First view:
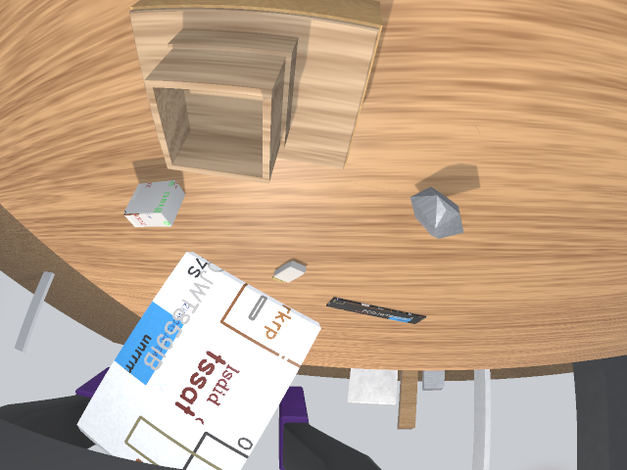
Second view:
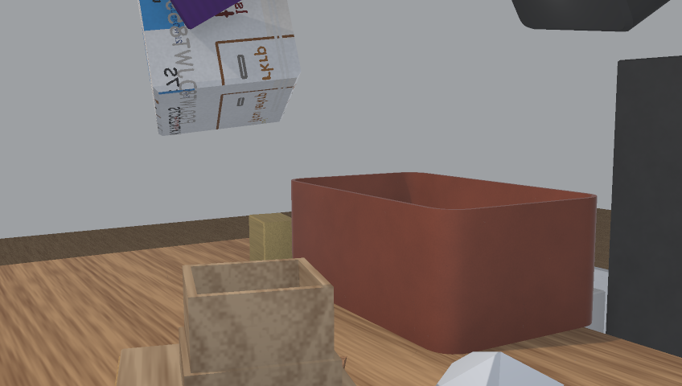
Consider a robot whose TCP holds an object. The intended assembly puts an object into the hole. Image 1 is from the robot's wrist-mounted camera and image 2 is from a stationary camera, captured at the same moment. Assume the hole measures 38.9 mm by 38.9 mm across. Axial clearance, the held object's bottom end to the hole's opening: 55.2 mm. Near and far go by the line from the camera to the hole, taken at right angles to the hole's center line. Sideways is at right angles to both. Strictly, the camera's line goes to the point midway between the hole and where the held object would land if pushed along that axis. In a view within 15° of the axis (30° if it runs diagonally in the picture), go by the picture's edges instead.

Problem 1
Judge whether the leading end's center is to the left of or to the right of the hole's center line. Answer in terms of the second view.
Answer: Left
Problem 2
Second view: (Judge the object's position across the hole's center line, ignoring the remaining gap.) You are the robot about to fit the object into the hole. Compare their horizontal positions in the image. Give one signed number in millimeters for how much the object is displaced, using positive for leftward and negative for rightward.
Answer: +7.0 mm
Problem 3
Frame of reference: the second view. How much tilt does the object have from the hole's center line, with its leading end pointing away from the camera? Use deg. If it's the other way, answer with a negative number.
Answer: -19
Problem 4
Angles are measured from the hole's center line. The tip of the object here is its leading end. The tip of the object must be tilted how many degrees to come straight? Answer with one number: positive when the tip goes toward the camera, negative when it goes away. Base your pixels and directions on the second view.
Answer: -19°
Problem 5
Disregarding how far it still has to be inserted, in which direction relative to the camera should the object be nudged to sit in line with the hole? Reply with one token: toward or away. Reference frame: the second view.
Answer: away
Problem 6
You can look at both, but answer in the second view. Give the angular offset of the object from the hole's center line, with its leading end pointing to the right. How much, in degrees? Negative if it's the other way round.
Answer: 8
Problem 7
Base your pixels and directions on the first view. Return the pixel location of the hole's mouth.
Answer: [210, 134]
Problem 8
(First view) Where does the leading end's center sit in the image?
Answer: [257, 305]
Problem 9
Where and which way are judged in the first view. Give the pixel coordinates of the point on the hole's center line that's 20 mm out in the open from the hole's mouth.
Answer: [191, 174]
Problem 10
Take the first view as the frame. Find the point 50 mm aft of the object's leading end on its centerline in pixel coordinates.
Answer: [168, 452]
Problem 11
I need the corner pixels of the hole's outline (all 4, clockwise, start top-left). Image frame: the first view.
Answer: [152, 87], [262, 96], [262, 177], [172, 165]
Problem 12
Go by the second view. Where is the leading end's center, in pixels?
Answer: [225, 108]
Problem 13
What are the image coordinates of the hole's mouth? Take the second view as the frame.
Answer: [252, 275]
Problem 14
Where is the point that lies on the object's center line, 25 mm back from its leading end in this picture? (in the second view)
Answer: [211, 26]
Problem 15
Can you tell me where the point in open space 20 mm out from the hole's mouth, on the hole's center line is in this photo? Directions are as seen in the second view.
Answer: [251, 216]
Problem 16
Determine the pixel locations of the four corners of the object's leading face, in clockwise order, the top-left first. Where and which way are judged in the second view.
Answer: [158, 92], [297, 77], [279, 121], [162, 135]
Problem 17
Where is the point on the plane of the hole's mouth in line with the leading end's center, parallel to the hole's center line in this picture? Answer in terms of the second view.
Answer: [230, 301]
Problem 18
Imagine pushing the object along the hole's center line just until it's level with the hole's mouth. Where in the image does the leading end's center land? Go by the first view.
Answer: [289, 166]
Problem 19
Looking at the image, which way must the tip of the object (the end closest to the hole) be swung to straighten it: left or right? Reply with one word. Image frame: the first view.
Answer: left
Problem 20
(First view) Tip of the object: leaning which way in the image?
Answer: Right
